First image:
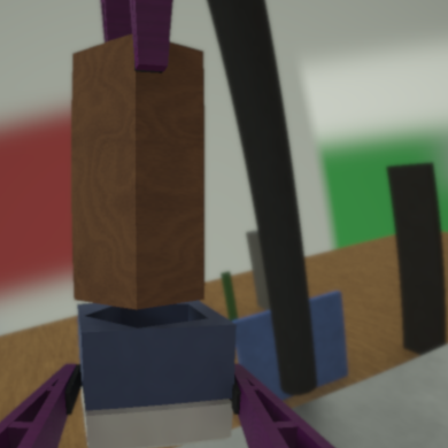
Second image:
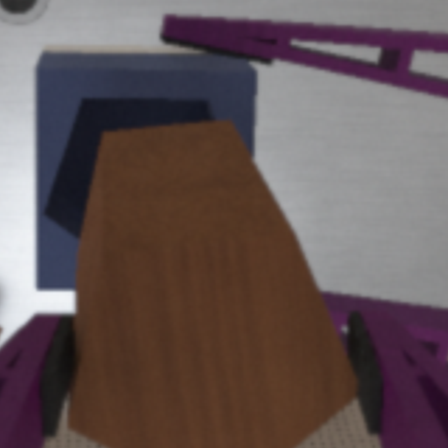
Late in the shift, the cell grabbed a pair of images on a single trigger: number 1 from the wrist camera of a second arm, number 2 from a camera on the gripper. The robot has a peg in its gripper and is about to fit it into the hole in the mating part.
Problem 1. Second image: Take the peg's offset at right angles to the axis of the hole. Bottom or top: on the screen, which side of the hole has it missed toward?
bottom

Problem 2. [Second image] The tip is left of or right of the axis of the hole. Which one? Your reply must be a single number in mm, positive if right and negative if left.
5.6

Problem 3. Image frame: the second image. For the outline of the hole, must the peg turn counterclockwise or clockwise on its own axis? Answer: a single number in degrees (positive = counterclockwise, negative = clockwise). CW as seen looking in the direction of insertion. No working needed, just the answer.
-7
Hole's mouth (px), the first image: x=148, y=312
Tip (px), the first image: x=139, y=296
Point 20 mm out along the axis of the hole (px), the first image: x=147, y=252
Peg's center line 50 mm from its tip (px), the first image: x=138, y=135
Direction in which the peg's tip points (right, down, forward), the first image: [0.00, 0.98, 0.20]
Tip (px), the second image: x=175, y=210
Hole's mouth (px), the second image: x=144, y=183
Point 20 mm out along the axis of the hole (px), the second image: x=147, y=210
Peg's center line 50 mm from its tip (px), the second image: x=195, y=299
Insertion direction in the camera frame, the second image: [-0.13, -0.26, 0.96]
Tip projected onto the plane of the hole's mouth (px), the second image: x=172, y=201
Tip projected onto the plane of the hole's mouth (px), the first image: x=139, y=317
